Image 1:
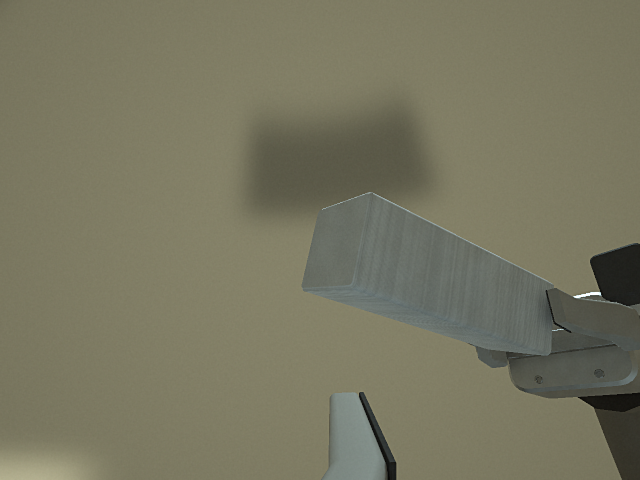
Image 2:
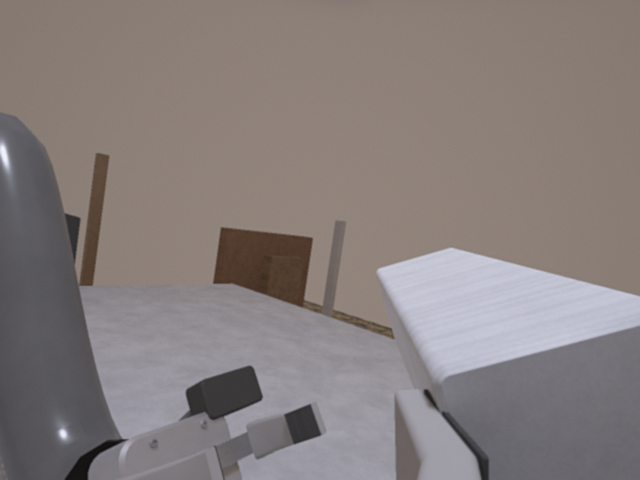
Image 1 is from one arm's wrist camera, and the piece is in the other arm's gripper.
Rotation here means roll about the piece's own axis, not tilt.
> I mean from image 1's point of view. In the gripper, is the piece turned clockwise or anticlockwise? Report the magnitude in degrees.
clockwise, 16°
